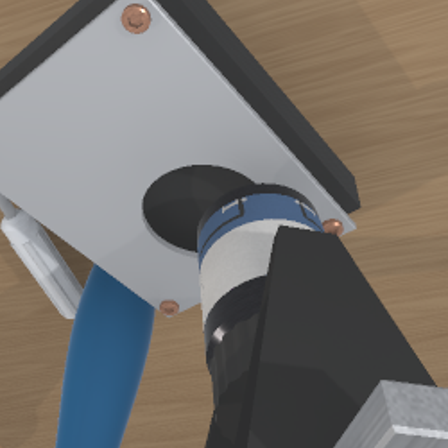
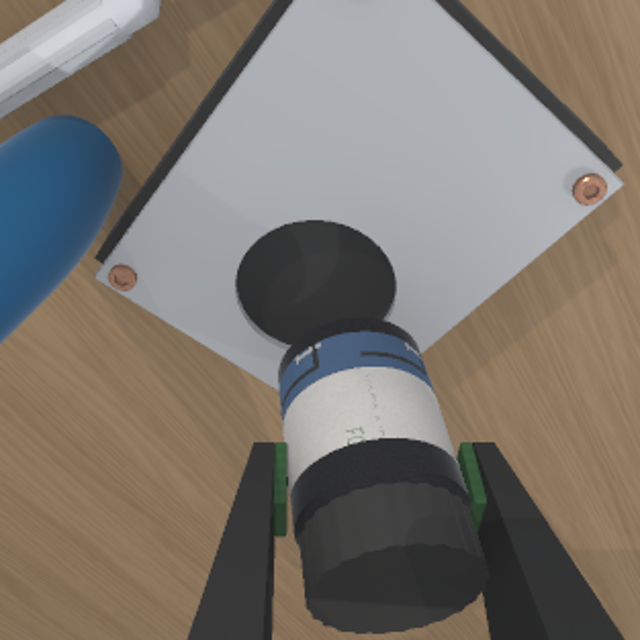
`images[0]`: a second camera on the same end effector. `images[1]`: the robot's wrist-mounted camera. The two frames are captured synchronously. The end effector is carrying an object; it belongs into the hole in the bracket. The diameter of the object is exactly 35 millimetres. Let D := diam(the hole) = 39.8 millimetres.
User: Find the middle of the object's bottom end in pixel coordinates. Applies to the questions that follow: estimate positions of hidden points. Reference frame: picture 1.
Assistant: [257, 230]
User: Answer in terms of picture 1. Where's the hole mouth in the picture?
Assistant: [205, 215]
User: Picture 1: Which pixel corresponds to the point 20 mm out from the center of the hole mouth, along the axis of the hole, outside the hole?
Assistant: [201, 264]
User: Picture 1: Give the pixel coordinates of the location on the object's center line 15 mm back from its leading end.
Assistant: [265, 265]
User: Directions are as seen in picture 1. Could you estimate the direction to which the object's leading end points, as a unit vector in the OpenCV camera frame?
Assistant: [-0.07, -0.55, 0.83]
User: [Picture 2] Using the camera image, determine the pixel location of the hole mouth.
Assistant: [315, 292]
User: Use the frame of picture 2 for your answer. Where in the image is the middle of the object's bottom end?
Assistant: [348, 366]
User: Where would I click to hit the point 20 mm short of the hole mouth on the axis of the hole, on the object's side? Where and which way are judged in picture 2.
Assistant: [312, 341]
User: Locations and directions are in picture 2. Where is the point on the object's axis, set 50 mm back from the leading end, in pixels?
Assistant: [389, 553]
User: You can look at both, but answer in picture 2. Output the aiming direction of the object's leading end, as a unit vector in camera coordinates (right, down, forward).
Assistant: [-0.10, -0.66, 0.75]
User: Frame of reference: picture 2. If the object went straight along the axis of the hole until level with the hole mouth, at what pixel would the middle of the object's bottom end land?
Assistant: [348, 338]
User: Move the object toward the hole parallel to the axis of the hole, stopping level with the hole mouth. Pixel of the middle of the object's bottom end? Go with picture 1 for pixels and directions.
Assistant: [257, 203]
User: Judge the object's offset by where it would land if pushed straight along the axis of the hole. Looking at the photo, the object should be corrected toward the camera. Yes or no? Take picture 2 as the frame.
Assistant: Yes
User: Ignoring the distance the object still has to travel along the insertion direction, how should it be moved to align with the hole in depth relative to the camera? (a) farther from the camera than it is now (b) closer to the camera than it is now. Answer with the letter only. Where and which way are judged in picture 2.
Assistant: b
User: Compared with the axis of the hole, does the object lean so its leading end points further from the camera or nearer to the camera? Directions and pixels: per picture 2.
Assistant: Nearer
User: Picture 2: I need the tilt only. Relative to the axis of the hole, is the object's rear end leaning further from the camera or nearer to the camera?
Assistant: Further
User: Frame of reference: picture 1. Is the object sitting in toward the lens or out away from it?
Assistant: in
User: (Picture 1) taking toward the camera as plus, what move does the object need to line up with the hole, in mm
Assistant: -6 mm
